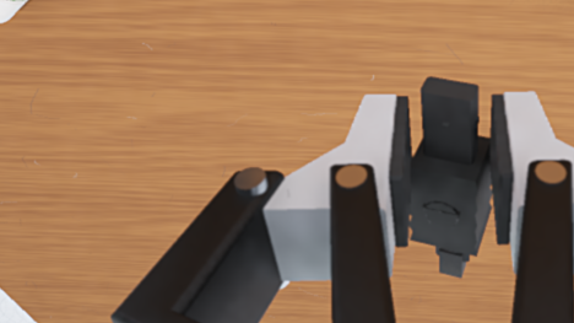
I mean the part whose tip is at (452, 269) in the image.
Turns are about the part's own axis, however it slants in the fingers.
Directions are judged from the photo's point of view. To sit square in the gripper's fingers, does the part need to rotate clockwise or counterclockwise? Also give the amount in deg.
counterclockwise, 18°
